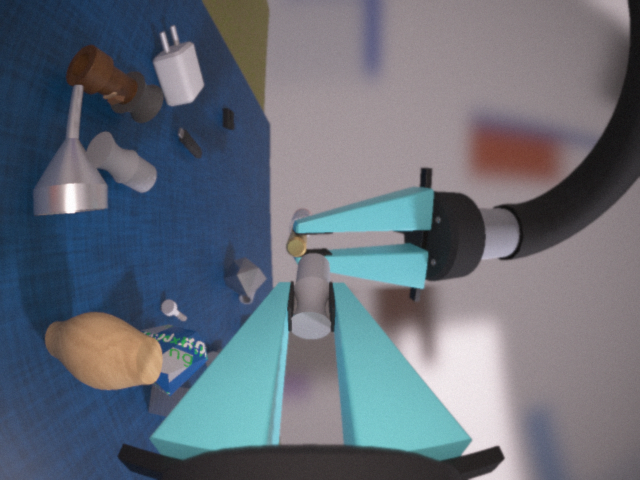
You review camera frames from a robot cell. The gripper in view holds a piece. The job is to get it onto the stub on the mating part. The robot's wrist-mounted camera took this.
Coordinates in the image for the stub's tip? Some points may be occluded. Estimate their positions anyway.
(295, 247)
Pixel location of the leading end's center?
(313, 265)
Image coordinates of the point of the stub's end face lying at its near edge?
(296, 239)
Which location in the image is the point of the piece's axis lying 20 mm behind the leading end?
(312, 288)
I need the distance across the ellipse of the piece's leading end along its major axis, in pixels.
32
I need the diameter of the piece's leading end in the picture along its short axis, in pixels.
25
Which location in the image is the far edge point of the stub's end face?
(295, 255)
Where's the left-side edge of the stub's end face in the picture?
(288, 246)
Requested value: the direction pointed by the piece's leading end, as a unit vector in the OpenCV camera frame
[0.02, -0.55, 0.84]
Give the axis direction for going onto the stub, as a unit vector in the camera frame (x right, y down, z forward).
[-0.02, -0.23, 0.97]
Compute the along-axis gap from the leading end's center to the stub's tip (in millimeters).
15
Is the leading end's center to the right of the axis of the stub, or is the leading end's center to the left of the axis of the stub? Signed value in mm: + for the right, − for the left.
12
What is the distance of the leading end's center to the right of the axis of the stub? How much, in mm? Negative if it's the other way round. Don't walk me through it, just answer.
12
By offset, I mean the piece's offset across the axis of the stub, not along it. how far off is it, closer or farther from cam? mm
farther, 6 mm
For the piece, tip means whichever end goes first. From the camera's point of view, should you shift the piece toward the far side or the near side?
The near side
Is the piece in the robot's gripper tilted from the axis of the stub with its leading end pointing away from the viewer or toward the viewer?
Toward
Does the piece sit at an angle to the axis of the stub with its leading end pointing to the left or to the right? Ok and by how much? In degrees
1° right
